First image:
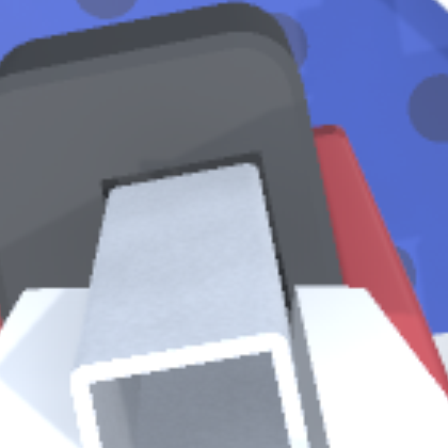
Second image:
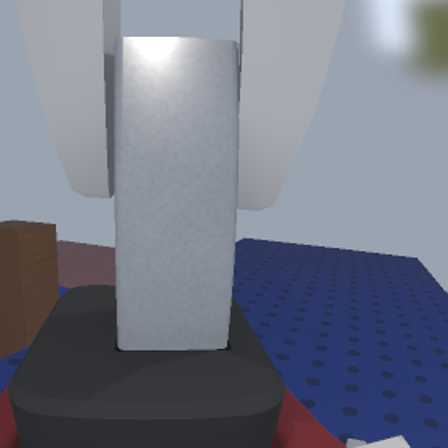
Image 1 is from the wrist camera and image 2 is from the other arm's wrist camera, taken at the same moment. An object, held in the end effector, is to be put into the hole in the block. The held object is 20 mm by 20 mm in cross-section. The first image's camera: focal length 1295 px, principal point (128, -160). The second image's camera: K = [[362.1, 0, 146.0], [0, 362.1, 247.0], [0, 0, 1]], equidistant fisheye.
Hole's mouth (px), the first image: (196, 244)
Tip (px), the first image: (196, 249)
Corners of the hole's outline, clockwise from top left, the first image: (100, 180), (260, 150), (292, 309), (132, 338)
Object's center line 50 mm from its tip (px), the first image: (197, 441)
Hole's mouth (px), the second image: (170, 325)
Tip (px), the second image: (170, 325)
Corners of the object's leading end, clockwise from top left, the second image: (123, 306), (210, 306), (228, 348), (117, 350)
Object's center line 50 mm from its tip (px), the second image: (173, 68)
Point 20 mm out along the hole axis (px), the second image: (172, 229)
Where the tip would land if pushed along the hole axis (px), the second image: (170, 326)
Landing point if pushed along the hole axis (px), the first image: (196, 249)

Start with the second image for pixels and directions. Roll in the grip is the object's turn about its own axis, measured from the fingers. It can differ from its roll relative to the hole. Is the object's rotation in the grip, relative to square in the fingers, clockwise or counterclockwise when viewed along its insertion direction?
Counterclockwise

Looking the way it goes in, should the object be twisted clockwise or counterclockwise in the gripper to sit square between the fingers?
It should be twisted clockwise in the gripper.

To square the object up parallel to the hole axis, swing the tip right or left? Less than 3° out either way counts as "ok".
ok

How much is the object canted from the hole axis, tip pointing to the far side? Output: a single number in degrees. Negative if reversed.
0
